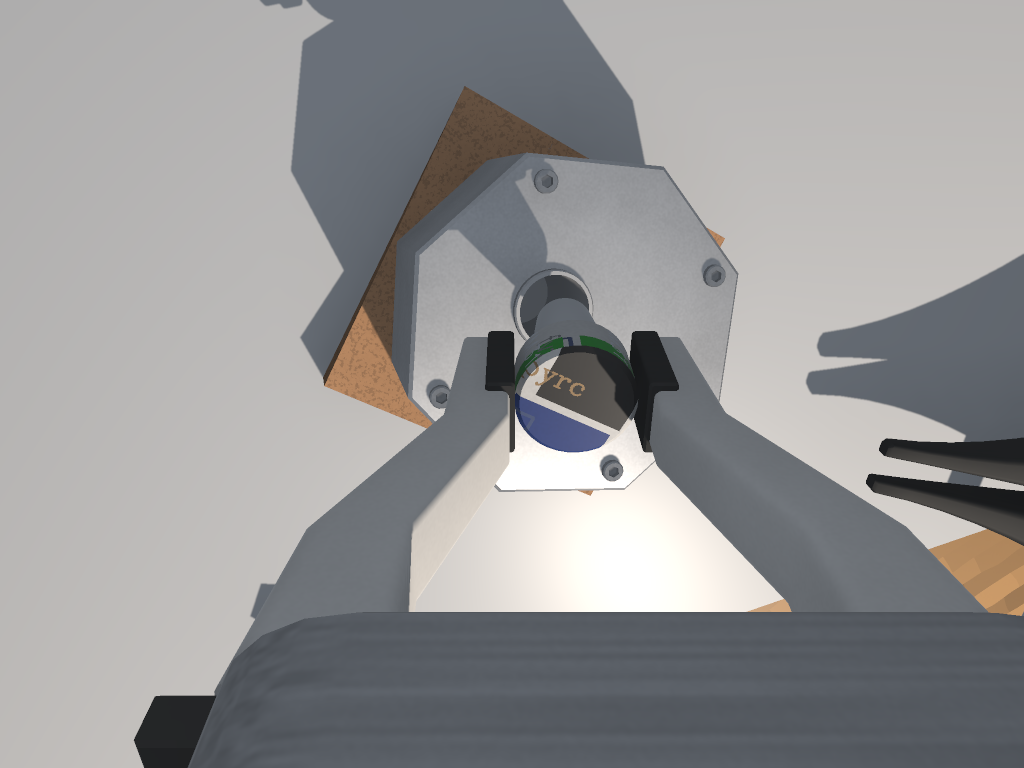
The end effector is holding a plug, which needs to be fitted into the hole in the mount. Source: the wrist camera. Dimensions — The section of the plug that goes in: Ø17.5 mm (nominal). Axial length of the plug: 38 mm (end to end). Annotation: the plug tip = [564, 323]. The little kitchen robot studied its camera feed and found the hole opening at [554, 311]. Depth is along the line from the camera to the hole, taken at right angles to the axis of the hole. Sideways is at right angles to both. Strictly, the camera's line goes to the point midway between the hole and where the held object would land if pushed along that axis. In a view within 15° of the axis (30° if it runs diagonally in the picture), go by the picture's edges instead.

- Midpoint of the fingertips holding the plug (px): [571, 363]
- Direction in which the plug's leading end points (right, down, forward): [0.00, -0.48, 0.88]
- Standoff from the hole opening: 12 mm

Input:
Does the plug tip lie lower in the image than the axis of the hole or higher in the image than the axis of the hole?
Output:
Lower

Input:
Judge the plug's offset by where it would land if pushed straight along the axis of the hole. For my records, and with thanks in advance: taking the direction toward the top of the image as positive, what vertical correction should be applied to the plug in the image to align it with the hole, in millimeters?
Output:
+2 mm

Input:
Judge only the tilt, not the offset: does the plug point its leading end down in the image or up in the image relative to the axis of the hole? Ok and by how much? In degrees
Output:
Up, 19°

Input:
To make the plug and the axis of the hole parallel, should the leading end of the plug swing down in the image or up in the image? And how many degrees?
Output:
Down, 19°

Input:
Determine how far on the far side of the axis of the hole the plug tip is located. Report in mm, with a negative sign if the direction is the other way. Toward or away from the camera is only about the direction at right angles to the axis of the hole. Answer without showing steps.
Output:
-1

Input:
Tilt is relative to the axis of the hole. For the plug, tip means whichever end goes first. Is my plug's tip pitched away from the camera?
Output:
Yes.

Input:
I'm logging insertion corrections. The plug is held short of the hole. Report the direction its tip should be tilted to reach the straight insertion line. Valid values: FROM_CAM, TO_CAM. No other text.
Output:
TO_CAM
